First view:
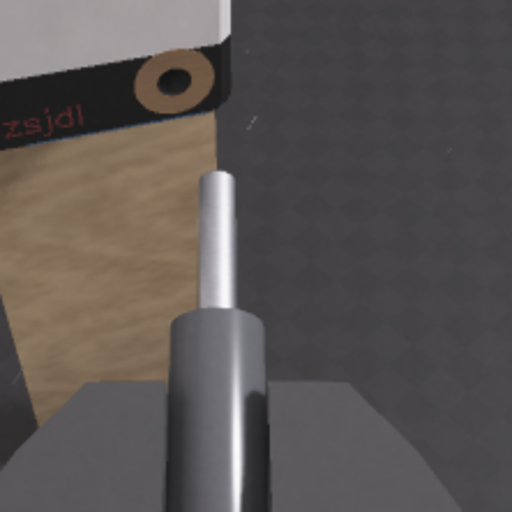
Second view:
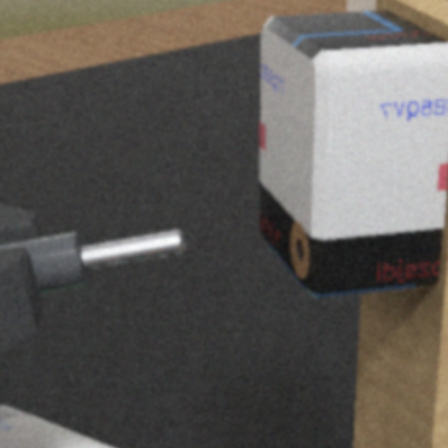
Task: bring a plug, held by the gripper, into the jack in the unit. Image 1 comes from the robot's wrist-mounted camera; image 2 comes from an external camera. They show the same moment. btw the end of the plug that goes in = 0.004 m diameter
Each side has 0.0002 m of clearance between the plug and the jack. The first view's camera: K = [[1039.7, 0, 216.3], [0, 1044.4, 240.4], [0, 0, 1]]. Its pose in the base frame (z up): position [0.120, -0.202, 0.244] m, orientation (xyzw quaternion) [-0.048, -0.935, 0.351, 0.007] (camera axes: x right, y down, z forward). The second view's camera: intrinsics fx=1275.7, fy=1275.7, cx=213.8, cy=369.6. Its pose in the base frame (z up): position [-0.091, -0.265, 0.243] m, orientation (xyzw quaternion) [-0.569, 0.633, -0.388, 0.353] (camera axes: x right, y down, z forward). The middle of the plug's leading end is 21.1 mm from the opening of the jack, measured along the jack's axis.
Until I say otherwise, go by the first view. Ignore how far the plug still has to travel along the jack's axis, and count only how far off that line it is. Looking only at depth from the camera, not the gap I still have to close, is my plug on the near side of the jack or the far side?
It's on the near side.
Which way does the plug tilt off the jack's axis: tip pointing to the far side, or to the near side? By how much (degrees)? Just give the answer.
7.3 degrees to the near side
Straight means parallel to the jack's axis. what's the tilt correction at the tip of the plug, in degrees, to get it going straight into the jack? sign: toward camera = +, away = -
-7.3°
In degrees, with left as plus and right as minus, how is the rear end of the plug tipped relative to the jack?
+15.7°
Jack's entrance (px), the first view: (174, 82)
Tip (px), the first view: (216, 177)
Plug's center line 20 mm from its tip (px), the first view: (216, 347)
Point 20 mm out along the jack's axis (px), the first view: (212, 195)
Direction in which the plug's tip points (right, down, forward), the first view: [0.00, -0.86, 0.51]
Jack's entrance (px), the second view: (299, 250)
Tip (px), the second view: (183, 241)
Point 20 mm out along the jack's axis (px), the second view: (189, 261)
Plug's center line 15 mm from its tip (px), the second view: (98, 256)
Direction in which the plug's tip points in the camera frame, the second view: [0.98, -0.16, -0.08]
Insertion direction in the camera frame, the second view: [0.97, -0.12, 0.22]
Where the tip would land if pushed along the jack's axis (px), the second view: (300, 229)
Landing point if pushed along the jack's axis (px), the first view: (174, 56)
